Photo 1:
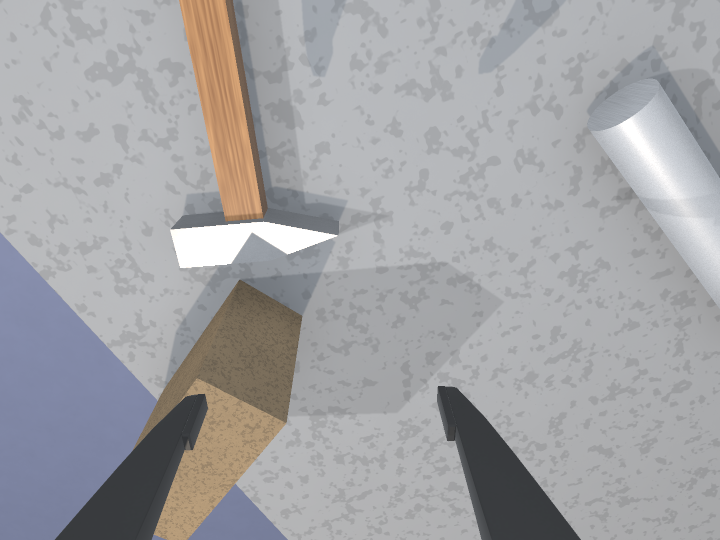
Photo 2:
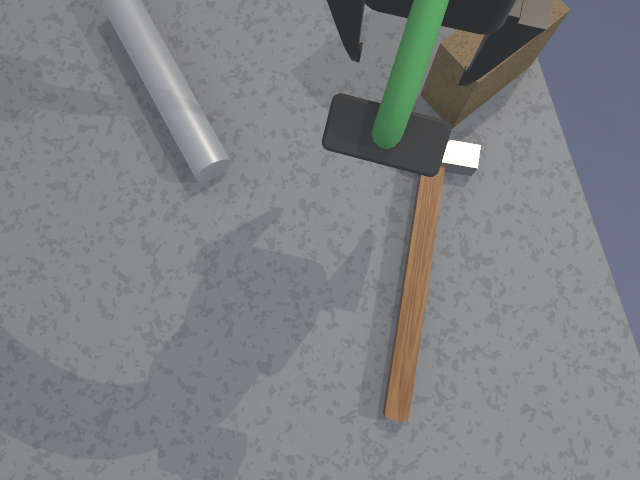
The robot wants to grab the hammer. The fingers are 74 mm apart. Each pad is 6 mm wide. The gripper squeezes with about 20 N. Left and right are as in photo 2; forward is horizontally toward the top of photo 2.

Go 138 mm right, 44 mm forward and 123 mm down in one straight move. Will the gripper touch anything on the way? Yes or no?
Yes
